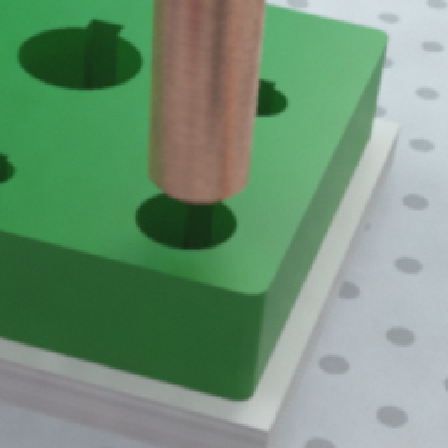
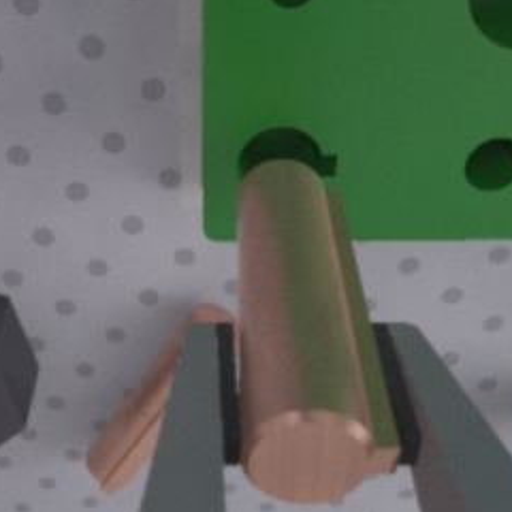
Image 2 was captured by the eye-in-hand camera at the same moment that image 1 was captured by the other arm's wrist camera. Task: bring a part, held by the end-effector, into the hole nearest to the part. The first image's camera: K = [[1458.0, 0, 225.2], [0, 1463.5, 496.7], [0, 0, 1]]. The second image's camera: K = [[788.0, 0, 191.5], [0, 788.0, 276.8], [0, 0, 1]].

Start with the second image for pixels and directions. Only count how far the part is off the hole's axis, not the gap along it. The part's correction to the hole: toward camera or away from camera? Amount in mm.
Toward camera, 1 mm.

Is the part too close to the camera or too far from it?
Too far

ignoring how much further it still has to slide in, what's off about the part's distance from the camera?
it's too far

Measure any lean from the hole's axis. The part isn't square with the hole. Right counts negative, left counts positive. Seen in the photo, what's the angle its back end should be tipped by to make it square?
-2°

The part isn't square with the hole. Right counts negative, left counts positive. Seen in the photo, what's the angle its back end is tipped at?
2°

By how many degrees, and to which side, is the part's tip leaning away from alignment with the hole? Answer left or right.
2 degrees, right

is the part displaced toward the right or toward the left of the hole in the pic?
toward the left

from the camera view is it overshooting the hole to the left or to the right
to the left

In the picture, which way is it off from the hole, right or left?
left
